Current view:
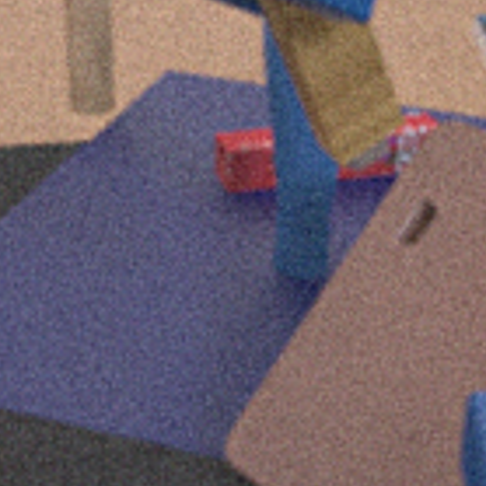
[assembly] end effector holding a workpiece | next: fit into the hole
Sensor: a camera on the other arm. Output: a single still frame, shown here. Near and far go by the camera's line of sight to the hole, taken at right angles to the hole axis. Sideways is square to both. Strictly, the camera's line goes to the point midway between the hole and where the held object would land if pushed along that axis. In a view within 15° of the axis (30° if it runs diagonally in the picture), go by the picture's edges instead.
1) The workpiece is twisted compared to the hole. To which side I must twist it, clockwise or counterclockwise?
Counterclockwise
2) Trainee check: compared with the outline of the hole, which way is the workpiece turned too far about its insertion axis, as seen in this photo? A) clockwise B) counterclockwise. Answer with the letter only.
A
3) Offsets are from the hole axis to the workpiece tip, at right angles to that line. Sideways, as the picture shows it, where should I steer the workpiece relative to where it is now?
Further left
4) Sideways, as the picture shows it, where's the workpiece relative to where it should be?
Too far right
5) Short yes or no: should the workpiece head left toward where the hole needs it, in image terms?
Yes
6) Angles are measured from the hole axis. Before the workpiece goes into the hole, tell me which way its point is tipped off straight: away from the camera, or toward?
Toward
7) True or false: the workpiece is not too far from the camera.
False
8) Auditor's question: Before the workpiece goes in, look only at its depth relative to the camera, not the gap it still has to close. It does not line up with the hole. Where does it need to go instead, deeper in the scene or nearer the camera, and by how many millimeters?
Nearer the camera, 2.3 mm
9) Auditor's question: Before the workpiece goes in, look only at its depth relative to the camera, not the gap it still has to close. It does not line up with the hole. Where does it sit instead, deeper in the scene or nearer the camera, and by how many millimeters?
Deeper in the scene, 2.3 mm
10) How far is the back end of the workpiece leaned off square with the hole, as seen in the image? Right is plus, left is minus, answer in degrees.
14°
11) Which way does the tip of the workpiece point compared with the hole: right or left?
Left
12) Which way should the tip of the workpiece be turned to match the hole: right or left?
Right
